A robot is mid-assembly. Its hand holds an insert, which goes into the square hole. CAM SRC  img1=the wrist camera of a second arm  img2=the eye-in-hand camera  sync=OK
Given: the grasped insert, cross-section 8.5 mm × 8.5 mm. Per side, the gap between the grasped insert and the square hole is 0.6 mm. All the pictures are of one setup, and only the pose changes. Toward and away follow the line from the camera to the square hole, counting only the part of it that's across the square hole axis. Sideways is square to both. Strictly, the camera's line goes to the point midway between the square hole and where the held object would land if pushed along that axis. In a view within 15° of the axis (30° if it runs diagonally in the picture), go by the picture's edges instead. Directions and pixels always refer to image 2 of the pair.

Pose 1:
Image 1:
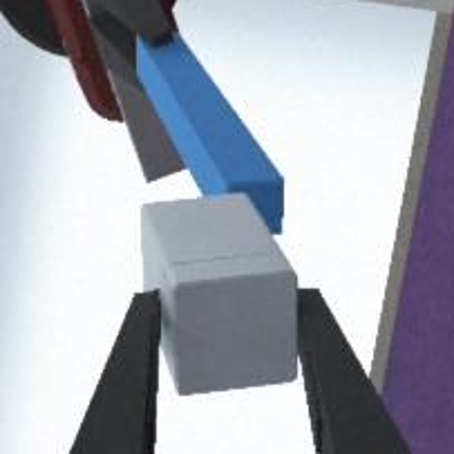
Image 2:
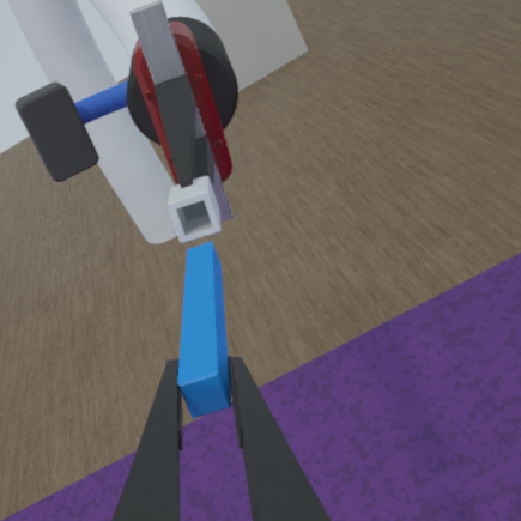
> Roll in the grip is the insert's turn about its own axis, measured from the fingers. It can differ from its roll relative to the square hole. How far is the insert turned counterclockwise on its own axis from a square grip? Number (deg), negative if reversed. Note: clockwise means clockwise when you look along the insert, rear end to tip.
17
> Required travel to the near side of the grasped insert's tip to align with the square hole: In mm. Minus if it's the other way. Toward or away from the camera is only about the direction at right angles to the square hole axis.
9.9
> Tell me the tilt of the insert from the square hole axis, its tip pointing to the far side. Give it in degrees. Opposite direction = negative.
0
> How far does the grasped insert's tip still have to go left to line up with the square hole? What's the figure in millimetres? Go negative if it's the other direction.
3.3
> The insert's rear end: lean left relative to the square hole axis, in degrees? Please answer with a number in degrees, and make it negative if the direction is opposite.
0
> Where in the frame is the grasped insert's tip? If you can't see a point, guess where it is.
(204, 256)
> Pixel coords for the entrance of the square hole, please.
(194, 218)

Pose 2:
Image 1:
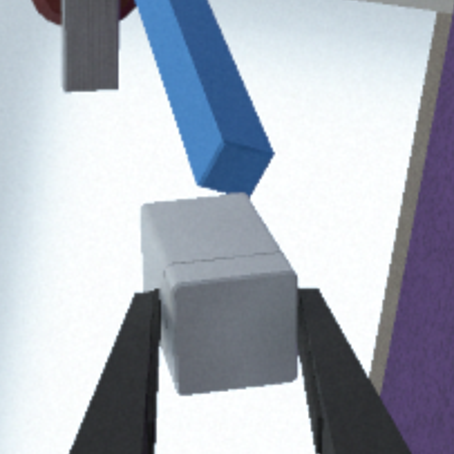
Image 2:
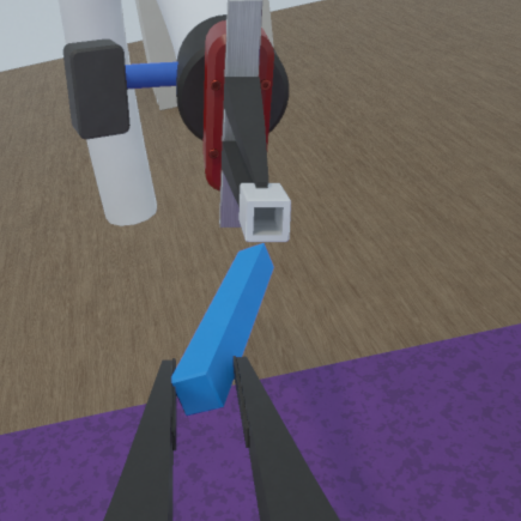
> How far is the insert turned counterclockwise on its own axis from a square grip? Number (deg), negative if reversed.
21
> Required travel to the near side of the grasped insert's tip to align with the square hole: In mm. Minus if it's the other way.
6.0
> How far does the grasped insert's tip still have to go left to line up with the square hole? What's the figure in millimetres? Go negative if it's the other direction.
-7.8
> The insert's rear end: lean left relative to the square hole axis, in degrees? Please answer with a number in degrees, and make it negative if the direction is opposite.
14
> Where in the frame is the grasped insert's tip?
(256, 258)
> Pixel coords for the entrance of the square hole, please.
(268, 221)

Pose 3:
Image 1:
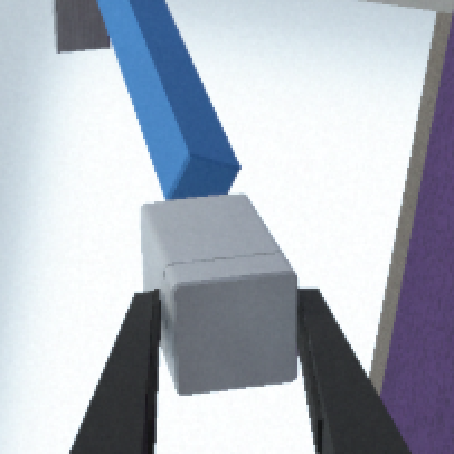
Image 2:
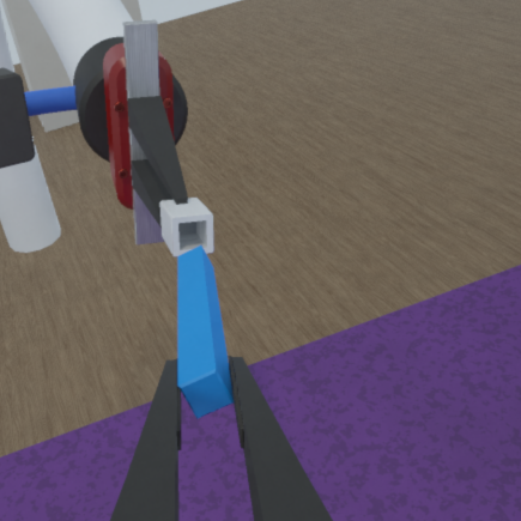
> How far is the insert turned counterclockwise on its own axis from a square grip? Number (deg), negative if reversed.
24
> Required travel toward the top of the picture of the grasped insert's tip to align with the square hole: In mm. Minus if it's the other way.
4.4
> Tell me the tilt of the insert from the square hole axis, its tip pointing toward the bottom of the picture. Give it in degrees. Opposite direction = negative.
0
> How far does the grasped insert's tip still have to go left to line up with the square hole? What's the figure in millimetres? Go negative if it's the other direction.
-2.1
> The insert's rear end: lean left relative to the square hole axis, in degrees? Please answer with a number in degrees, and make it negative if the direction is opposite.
10
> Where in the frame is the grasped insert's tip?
(195, 261)
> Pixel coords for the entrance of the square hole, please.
(192, 235)

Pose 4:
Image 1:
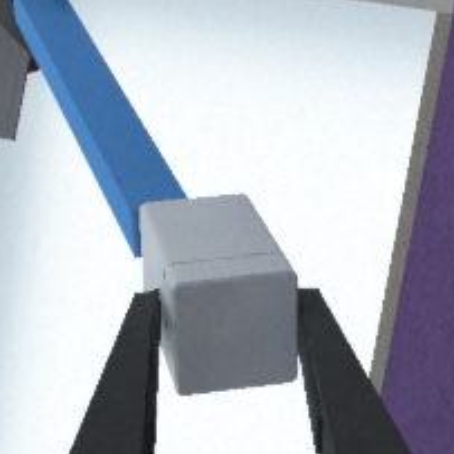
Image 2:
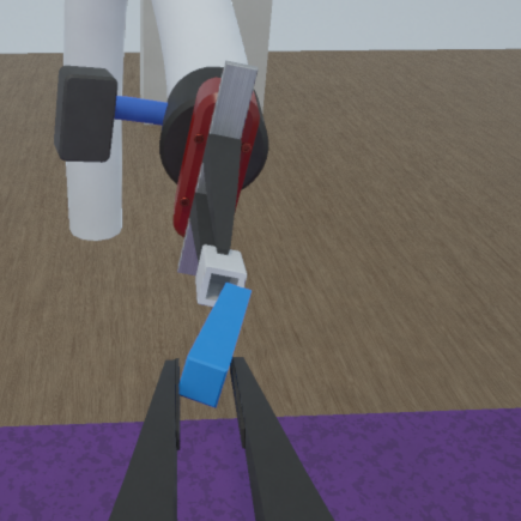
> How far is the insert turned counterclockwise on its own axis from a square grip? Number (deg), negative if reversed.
-19
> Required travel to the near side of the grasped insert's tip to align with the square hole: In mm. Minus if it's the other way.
-0.9
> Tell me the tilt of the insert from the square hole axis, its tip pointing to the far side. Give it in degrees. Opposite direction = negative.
12
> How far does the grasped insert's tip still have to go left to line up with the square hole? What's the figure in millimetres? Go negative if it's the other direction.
3.6
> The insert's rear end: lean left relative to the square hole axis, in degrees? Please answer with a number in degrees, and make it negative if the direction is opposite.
7
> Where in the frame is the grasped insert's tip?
(235, 298)
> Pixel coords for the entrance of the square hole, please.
(222, 288)

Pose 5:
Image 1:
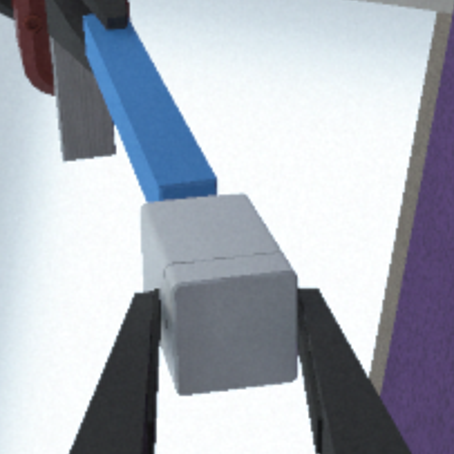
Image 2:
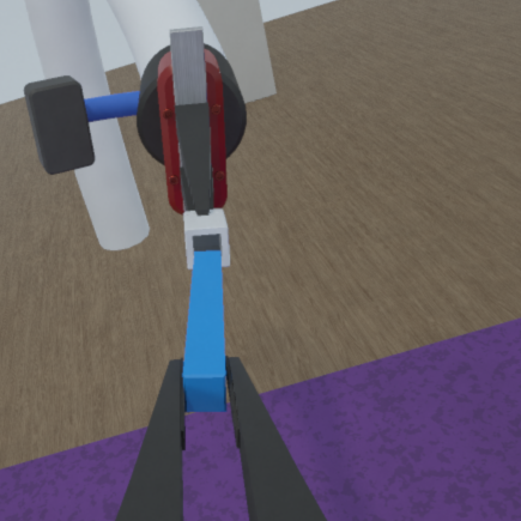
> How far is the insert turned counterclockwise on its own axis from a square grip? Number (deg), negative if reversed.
0
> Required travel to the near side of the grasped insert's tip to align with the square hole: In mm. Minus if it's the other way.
1.4
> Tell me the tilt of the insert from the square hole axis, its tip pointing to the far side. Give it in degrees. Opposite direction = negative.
1
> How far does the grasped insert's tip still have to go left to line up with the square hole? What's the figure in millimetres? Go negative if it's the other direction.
-0.5
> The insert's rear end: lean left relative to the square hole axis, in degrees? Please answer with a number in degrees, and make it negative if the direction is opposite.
3
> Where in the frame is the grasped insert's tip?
(208, 263)
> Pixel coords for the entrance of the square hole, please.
(207, 248)
